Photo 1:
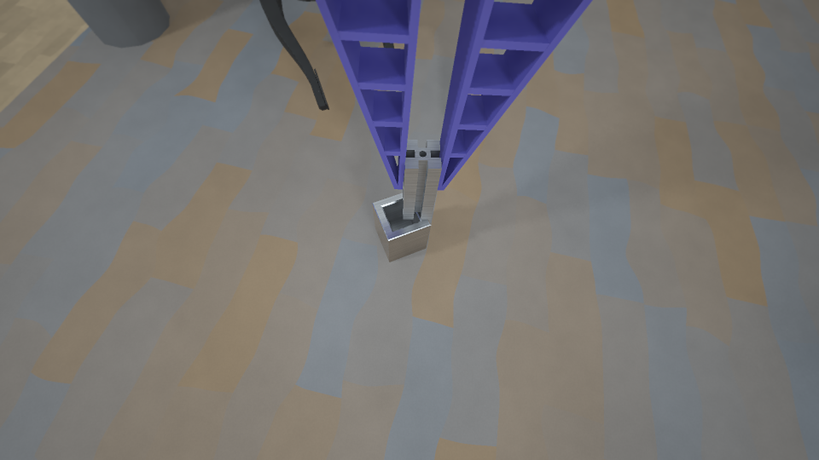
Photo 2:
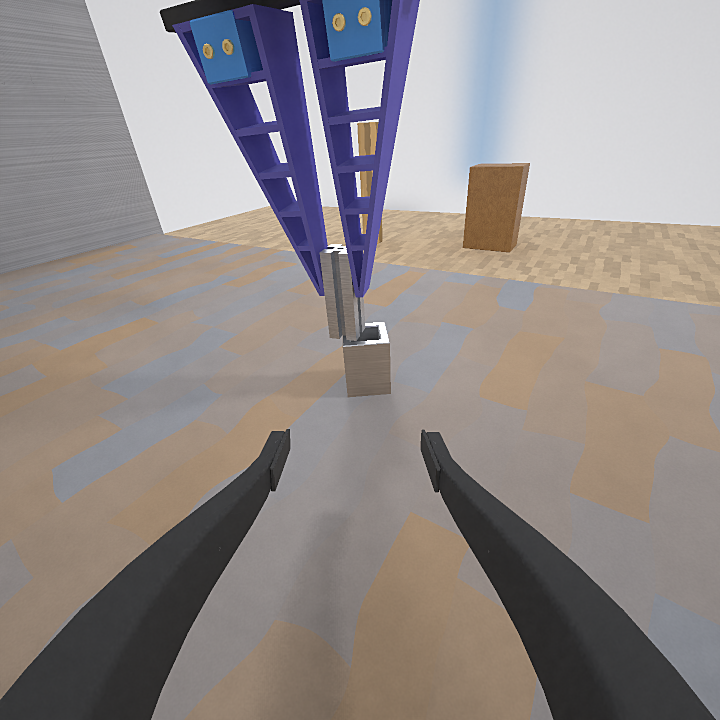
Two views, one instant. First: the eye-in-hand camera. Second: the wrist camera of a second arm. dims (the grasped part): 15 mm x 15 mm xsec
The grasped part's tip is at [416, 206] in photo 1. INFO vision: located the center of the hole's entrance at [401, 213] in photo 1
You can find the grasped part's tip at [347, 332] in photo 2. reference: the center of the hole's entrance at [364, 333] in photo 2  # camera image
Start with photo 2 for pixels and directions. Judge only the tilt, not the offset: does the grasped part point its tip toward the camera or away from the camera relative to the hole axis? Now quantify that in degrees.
0.0°
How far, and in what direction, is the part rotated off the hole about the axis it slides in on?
21.8 degrees clockwise
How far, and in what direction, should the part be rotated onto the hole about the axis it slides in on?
21.8 degrees counterclockwise
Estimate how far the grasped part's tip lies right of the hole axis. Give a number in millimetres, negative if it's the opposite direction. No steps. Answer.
-9.0
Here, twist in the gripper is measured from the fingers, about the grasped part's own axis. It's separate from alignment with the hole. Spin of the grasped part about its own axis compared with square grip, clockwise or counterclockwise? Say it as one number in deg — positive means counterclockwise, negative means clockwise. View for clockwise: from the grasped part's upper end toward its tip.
-0.1
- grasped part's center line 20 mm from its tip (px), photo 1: [419, 186]
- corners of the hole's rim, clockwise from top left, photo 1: [382, 206], [408, 197], [420, 220], [393, 230]
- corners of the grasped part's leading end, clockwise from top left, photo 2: [340, 325], [365, 327], [356, 341], [329, 338]
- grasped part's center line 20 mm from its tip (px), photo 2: [344, 298]
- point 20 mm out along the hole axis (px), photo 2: [362, 298]
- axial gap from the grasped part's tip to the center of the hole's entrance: 1.1 mm
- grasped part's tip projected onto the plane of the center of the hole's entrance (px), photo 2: [348, 334]
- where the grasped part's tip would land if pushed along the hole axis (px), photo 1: [416, 207]
